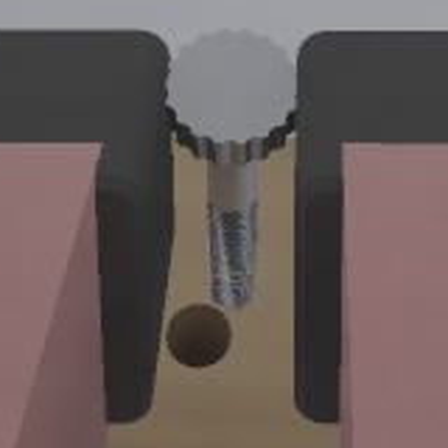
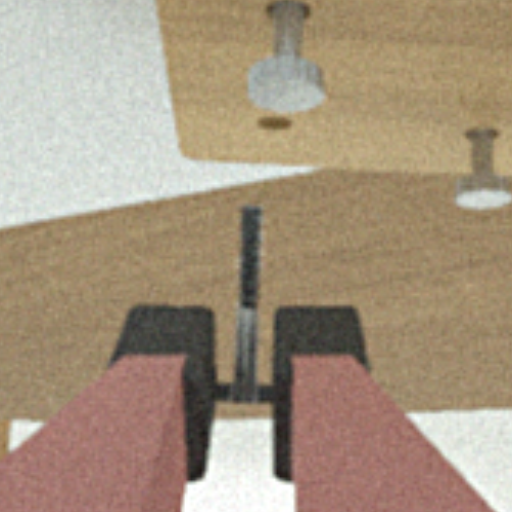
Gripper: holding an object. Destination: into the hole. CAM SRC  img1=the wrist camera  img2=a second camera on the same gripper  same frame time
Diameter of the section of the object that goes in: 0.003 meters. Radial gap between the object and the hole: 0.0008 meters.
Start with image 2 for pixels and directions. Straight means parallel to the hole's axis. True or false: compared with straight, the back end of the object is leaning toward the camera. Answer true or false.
false

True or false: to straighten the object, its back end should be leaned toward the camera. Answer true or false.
true

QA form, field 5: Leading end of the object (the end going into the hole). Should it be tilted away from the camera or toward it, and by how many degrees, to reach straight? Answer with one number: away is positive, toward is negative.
7°

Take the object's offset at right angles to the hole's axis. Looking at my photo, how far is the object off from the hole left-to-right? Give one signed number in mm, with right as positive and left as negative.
-2.5 mm

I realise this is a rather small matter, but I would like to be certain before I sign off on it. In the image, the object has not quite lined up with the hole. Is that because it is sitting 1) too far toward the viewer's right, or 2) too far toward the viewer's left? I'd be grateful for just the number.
2
